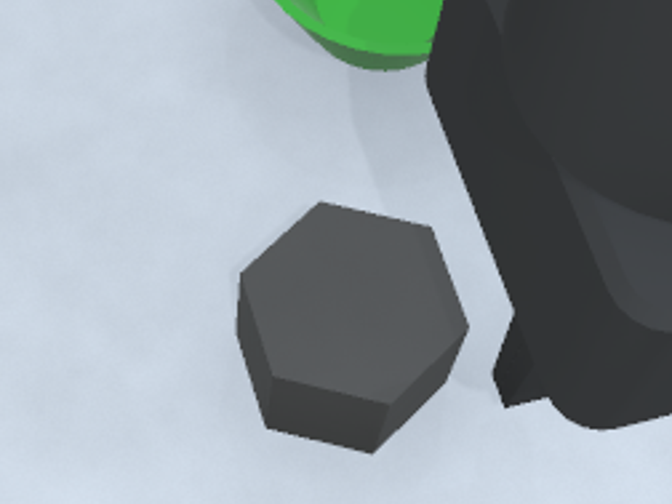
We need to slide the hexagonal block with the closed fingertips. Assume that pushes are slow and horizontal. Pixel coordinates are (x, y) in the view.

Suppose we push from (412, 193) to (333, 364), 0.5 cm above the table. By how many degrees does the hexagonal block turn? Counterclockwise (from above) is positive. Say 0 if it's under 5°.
0
